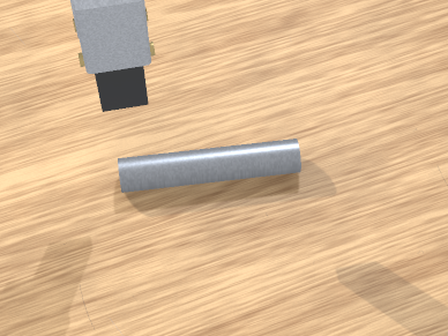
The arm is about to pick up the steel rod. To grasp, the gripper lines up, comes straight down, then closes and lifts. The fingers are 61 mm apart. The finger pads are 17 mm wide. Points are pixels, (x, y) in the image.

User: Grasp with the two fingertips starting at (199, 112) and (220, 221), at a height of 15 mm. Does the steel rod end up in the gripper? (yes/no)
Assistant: no
